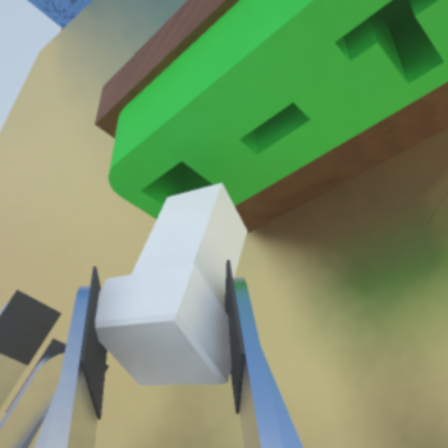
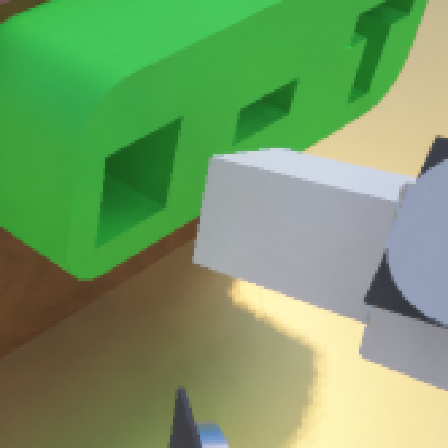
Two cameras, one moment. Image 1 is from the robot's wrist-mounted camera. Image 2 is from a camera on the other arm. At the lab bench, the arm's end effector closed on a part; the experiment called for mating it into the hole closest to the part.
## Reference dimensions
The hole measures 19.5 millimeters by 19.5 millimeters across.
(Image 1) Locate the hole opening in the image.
(182,191)
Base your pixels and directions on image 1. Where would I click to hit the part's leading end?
(207,214)
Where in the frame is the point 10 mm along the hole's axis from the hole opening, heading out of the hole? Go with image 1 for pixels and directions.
(180,214)
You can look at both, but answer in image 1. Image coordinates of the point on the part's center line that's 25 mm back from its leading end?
(185,273)
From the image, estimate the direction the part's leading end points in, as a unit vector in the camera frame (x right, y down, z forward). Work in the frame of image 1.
[0.29, -0.71, 0.64]
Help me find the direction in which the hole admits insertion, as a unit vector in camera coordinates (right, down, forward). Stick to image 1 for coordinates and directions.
[0.06, -0.83, 0.55]
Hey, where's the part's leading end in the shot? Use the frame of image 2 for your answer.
(236,205)
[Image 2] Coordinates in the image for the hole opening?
(137,184)
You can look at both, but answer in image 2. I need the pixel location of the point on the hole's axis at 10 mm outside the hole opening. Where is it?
(180,208)
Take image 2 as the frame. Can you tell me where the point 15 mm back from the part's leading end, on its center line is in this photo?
(308,225)
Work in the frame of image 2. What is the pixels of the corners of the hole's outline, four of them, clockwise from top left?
(106,156), (182,115), (165,207), (94,249)
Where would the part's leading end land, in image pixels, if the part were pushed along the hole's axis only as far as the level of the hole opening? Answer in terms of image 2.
(173,170)
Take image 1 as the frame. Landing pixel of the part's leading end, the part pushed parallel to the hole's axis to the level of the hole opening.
(208,179)
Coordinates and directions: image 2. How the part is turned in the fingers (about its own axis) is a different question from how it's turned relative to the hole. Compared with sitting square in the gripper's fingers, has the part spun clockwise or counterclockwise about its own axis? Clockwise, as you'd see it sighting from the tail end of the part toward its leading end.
Counterclockwise
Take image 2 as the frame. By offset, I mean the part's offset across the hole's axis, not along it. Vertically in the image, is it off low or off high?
High
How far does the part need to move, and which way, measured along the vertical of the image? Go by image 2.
5.1 mm toward the bottom
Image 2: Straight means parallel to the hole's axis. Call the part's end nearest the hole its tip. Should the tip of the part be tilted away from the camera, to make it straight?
No
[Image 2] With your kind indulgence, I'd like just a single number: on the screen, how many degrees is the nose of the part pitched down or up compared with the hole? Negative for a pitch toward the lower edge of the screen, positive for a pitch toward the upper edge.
-10°
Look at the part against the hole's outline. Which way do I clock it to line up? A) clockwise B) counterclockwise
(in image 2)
B
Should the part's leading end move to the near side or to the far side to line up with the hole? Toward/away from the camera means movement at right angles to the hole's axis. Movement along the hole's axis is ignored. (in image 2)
Near side
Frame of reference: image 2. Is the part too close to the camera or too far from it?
Too far
